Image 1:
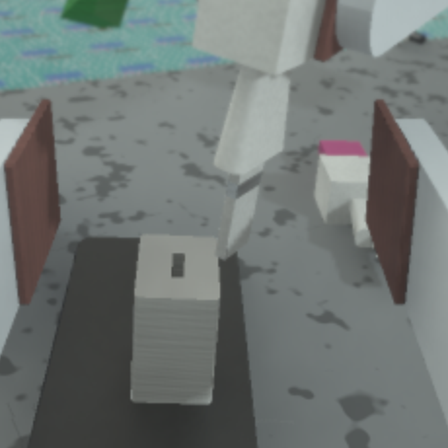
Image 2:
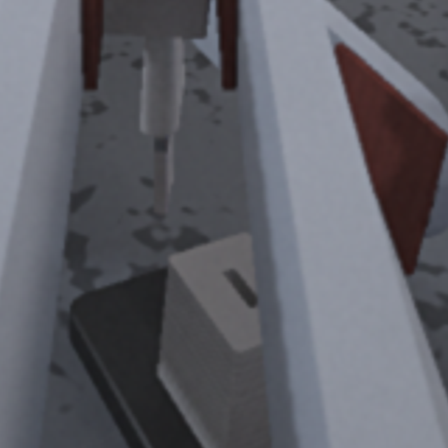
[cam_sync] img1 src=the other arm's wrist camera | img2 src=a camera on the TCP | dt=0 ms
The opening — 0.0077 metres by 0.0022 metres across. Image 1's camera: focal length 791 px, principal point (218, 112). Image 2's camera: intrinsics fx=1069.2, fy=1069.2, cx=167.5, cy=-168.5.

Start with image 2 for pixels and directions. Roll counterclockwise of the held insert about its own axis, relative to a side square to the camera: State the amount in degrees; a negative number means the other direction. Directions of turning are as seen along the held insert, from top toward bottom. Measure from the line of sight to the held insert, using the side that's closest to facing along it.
-6
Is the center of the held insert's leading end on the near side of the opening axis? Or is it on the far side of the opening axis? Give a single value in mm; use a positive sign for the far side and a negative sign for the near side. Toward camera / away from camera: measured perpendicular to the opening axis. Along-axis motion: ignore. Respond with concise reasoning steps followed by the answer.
Image 2: bottom at (163, 196), opening at (242, 287)
Image 1: bottom at (231, 249), opening at (178, 265)
Let g be the gap along the axis, d the offset away from image 2's camera, and s the offset to the right in image 2
s ≈ -12.6 mm
In image 2 it looks 10.1 mm out along the axis: 0.75 g + 0.66 d + 0.03 s = 10.1
In image 1 it looks 2.9 mm out along the axis: 0.84 g - 0.46 d + 0.3 s = 2.9
Solving: g = 10.3 mm, d = 4.2 mm
So: 4.2
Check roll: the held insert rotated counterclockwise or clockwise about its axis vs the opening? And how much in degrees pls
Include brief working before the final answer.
Across its bottom, its midline runs from (157, 196) to (169, 197)
Matched to the opening, that would run from (157, 198) to (169, 194)
So it's rolled about 34° clockwise
So: 34° clockwise
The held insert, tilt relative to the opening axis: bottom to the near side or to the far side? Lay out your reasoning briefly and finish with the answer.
Bottom at (163, 196)
30 mm back along its center line: (163, 16)
If it were straight, that would be at (180, 12)
The difference has a component of 5.4 px to the near side
At about 3.65 px/mm, that's 5.4 / 3.65 = 1.5 mm
Its top leans asin(1.5 / 30) = 3° that way, so its bottom points to the far side
So: far side
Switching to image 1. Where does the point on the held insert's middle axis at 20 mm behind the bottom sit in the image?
(253, 133)
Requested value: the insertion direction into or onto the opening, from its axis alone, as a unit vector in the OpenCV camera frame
[-0.07, 0.92, 0.38]
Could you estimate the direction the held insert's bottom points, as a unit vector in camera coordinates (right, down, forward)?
[-0.16, 0.92, 0.37]
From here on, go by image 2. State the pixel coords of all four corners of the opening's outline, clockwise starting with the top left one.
(221, 272), (234, 267), (263, 304), (250, 308)
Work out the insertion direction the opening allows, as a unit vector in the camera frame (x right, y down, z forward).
[-0.08, 0.94, 0.33]
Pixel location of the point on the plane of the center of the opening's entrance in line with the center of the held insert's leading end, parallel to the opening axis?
(158, 254)
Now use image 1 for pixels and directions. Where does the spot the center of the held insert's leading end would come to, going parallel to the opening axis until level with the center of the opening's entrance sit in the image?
(226, 303)
